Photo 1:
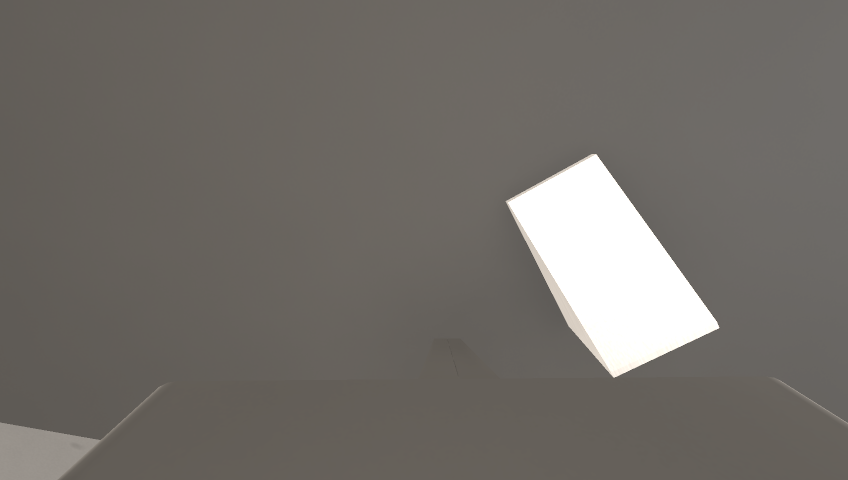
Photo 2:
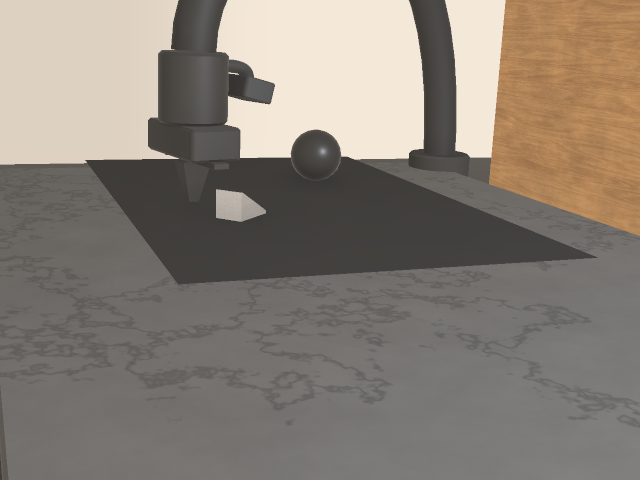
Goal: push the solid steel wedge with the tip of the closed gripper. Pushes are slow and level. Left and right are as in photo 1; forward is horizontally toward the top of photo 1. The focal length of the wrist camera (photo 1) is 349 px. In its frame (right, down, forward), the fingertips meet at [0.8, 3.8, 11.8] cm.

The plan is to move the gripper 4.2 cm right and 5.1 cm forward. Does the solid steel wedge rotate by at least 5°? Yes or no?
Yes

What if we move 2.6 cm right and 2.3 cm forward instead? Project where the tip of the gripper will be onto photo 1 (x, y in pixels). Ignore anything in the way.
[528, 286]
